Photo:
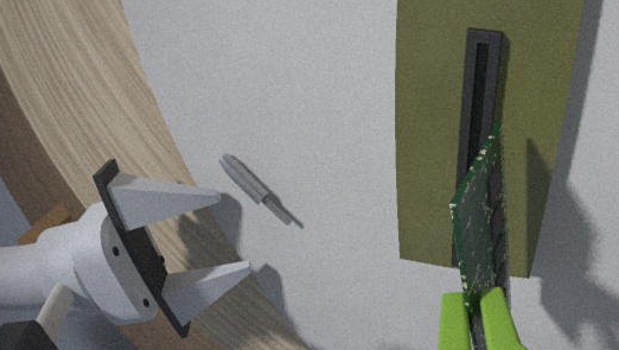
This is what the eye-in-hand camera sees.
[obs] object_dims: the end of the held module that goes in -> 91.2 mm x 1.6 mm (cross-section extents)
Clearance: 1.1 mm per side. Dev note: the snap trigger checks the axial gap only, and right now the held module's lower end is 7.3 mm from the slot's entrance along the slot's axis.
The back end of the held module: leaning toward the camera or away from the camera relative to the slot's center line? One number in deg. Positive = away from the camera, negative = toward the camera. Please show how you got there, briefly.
Leading end at (505, 233)
30 mm back along its center line: (482, 295)
If it were straight, that would be at (498, 296)
The difference has a component of 2.9 px away from the camera
At about 1.99 px/mm, that's 2.9 / 1.99 = 1.5 mm
Its back end leans asin(1.5 / 30) = 3° that way, so its leading end points toward the camera
=> +3
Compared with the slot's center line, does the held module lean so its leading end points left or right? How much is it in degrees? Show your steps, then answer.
Leading end at (505, 233)
30 mm back along its center line: (482, 295)
If it were straight, that would be at (498, 296)
The difference has a component of 16.2 px left
At about 3.25 px/mm, that's 16.2 / 3.25 = 5.0 mm
Its back end leans asin(5.0 / 30) = 10° that way, so its leading end points right
=> right, 10°
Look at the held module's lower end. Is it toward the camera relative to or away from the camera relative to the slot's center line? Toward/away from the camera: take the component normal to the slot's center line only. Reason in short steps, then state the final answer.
Leading end at (505, 233), slot at (471, 171)
Gap along the axis ≈ 7.3 mm
Pushed straight in, it lands at (507, 220)
Its miss has a component of 42.1 px away from the camera
Scale that way ≈ 2.17 px/mm
Offset = 42.1 / 2.17 = 19.4 mm
=> away
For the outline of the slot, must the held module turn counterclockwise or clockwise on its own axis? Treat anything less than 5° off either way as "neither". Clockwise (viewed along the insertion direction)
clockwise
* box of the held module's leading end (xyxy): [497, 128, 511, 305]
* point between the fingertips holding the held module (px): (473, 304)
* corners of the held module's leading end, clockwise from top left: (497, 128), (502, 128), (511, 305), (507, 305)
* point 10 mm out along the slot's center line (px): (467, 188)
